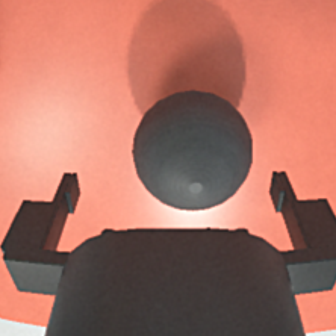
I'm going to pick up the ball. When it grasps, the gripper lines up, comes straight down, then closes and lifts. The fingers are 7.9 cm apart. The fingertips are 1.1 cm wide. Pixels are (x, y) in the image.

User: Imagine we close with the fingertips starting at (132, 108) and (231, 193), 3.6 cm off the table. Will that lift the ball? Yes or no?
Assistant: Yes
